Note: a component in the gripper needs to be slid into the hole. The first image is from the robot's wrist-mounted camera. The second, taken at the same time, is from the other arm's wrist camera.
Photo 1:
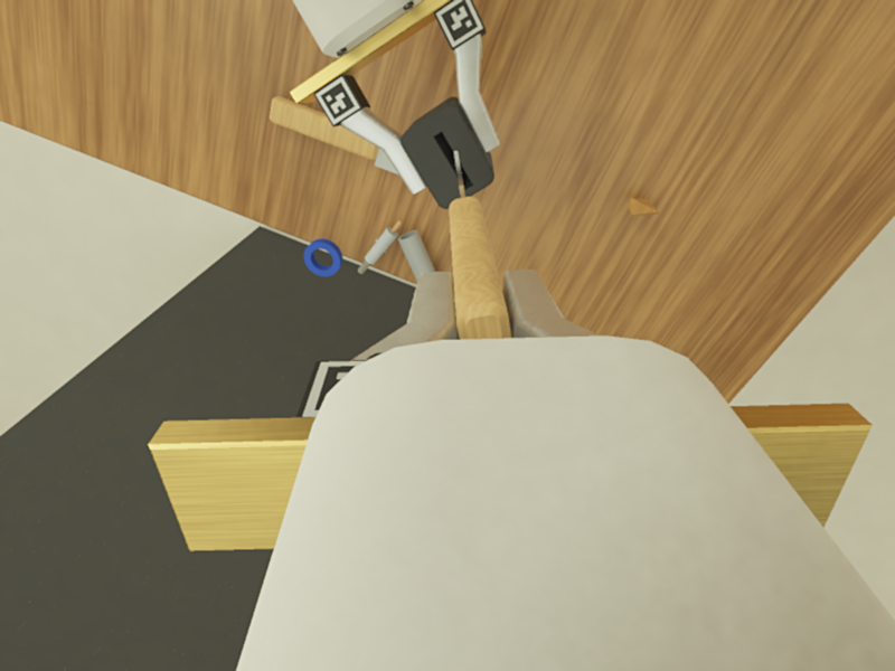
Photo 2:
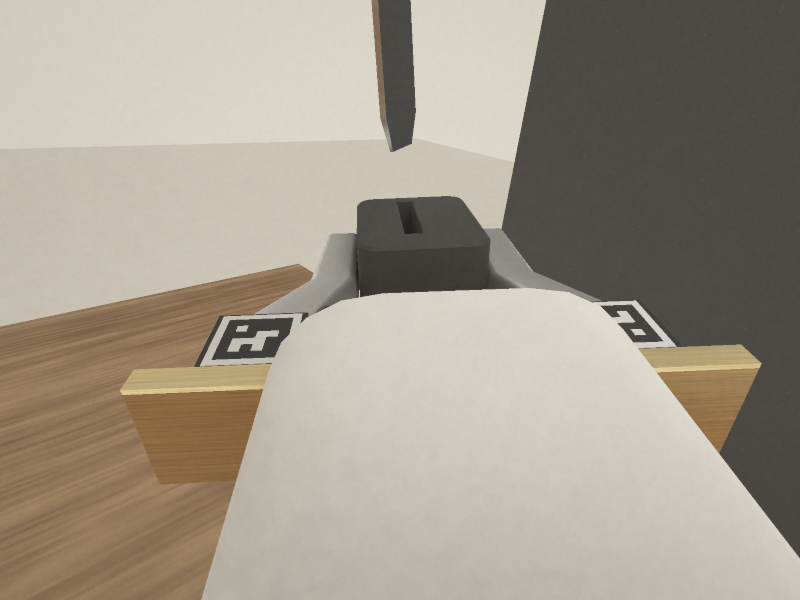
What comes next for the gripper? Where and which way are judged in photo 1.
Tilt the component's tail end 4° left and 2° up in the image, pivoting on its tip. Turn it 21° counterclockwise, as seen from its tail end. Shift the component 3.5 mm left and 3.6 mm up in the image. Then guide it straight in.

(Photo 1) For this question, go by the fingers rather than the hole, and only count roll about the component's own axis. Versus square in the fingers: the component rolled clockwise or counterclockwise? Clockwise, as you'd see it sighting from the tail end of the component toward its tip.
counterclockwise
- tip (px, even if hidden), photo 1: (460, 176)
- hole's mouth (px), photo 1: (453, 161)
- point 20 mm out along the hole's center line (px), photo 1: (452, 169)
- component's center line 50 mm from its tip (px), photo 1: (465, 209)
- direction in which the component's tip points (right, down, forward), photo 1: [-0.02, -0.50, 0.87]
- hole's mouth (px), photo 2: (408, 215)
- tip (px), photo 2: (401, 147)
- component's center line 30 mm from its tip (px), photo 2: (393, 14)
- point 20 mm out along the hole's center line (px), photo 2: (407, 136)
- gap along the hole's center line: 16.7 mm
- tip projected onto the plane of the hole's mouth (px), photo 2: (402, 210)
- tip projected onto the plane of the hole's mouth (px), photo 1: (461, 169)
